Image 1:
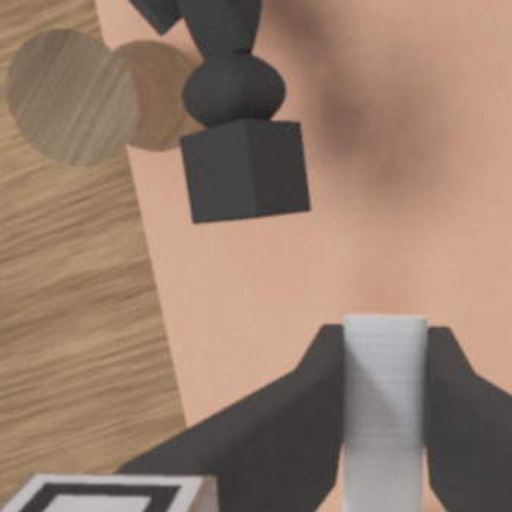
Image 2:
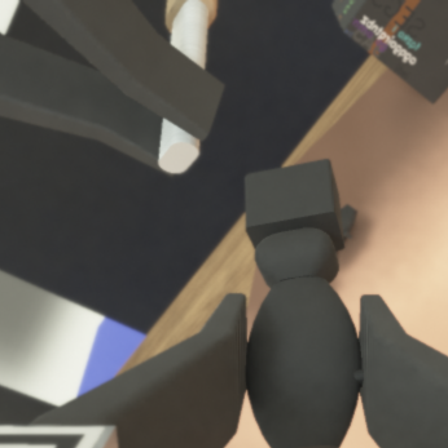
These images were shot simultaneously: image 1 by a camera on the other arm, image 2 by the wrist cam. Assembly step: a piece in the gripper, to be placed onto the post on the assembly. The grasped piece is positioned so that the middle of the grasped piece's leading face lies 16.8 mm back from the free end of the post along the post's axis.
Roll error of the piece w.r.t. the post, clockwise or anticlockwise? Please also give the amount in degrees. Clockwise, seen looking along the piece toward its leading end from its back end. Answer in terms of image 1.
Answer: 41° clockwise
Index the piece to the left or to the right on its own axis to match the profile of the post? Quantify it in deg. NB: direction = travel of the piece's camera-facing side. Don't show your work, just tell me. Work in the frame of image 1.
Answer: 41° right
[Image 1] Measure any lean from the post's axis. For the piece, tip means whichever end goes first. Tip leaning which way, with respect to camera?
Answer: Away from the camera.
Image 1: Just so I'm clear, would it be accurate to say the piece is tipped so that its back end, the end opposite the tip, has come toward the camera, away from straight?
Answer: Yes
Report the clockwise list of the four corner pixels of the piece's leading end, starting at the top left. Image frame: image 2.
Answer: x=244, y=173, x=329, y=156, x=339, y=197, x=261, y=211
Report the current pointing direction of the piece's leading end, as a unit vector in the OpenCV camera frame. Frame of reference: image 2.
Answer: [-0.05, -0.84, 0.54]
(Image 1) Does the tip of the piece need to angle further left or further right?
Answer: Further left
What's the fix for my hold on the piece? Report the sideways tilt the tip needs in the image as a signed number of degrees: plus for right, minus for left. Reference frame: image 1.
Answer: -8°
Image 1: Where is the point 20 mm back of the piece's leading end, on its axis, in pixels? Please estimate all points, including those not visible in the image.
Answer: x=236, y=110
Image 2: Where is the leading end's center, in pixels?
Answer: x=293, y=185
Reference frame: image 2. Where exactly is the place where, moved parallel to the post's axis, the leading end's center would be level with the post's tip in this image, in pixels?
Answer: x=292, y=131
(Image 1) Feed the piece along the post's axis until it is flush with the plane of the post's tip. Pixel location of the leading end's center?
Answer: x=251, y=305
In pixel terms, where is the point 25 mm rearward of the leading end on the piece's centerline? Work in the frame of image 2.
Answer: x=297, y=268
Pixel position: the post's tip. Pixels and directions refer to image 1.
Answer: x=386, y=316
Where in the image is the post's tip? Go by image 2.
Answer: x=178, y=158
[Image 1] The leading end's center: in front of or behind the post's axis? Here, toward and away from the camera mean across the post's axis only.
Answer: Behind
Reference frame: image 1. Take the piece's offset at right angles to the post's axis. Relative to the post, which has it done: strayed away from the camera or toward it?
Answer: away
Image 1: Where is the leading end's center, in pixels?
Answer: x=251, y=218
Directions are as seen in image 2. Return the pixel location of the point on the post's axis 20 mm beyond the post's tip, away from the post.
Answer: x=172, y=221
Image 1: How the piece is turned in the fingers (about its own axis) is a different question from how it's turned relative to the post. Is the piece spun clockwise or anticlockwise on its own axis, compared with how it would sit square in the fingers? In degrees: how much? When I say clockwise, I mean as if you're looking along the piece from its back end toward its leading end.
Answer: 13° anticlockwise
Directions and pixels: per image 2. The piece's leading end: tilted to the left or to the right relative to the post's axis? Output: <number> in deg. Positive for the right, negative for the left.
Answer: -1
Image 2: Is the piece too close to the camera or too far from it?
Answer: Too close
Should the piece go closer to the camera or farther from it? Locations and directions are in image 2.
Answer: Farther
